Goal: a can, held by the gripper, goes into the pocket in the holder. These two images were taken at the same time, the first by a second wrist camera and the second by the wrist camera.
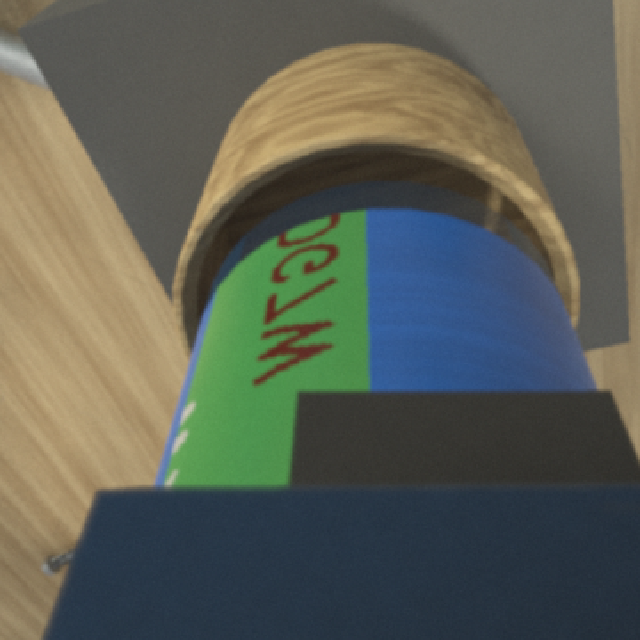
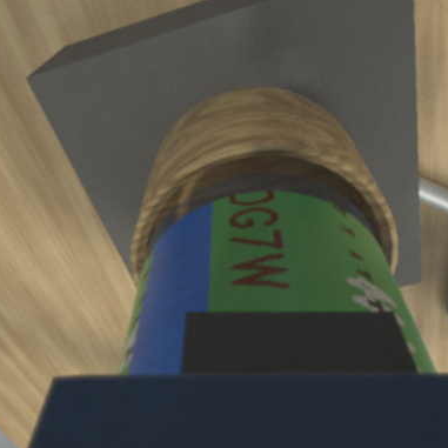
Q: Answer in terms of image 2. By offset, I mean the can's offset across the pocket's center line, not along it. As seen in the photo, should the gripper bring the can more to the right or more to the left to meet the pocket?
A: It should bring it more to the right.
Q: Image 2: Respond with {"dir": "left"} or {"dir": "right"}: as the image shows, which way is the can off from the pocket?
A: {"dir": "left"}
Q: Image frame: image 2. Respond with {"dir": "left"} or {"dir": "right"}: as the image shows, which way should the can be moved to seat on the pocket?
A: {"dir": "right"}
